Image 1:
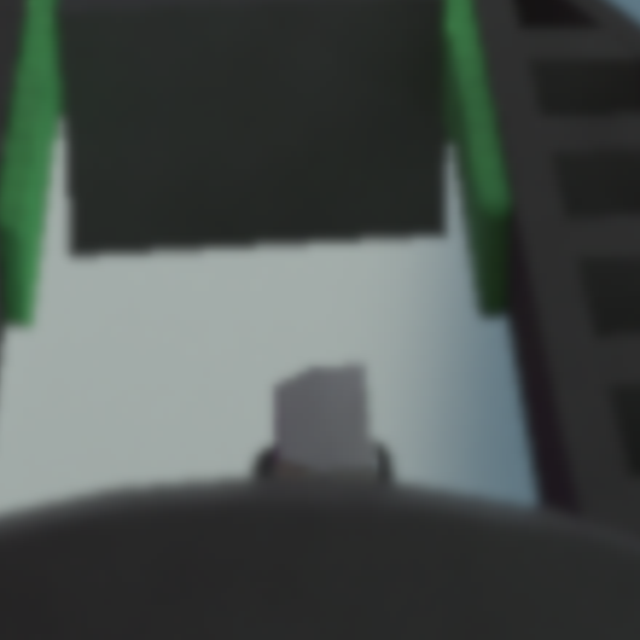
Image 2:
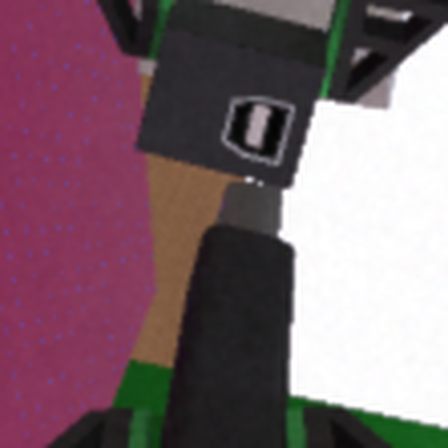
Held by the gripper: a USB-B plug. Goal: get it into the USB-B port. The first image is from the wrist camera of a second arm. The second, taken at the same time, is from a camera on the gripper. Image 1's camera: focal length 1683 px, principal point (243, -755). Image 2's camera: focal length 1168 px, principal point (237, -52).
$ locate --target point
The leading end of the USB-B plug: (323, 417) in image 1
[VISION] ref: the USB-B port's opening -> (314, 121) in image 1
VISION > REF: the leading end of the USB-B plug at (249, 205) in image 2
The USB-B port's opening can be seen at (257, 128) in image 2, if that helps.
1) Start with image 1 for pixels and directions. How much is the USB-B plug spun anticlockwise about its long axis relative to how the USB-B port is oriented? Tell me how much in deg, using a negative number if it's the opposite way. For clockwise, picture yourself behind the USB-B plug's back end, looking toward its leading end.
0
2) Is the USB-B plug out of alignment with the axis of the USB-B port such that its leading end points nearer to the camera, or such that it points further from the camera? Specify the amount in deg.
12° nearer
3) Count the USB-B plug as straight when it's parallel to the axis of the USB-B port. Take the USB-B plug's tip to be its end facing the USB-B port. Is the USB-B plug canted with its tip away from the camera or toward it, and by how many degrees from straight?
Tip toward the camera, 12°
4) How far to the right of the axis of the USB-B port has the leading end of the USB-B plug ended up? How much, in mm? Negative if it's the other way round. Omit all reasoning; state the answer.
0.3
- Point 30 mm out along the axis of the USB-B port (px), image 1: (320, 470)
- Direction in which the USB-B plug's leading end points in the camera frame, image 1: [-0.04, -0.92, -0.38]
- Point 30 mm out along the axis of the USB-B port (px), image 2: (245, 223)
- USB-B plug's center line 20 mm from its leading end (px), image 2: (236, 316)
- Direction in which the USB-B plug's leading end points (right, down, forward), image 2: [0.09, -0.44, 0.90]
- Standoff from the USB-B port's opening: 25.2 mm
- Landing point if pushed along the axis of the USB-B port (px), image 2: (259, 127)
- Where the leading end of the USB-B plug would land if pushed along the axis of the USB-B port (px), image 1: (318, 122)
